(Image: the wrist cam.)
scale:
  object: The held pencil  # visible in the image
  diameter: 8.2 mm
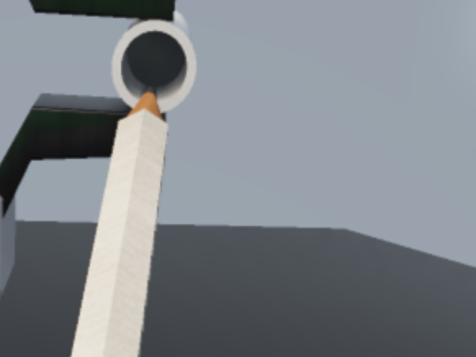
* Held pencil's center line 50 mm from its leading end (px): (122, 257)
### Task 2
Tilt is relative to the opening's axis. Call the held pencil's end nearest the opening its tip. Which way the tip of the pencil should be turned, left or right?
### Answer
It should be turned to the left.
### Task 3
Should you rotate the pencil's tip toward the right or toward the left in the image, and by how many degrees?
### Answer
Toward the left, 2°
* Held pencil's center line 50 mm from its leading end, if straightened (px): (142, 134)
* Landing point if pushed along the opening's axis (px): (150, 88)
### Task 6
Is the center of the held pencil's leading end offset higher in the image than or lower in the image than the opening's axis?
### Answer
Lower
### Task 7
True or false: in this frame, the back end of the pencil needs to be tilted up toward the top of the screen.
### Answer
True
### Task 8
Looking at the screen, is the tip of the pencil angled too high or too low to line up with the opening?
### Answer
Too high
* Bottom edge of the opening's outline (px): (152, 104)
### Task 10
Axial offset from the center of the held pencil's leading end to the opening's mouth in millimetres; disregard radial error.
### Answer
Hard to tell when looking along the axis: about 0 to 20 mm. A side view would settle it.
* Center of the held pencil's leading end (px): (150, 89)
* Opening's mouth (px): (153, 67)
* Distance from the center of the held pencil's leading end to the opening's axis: 2.9 mm
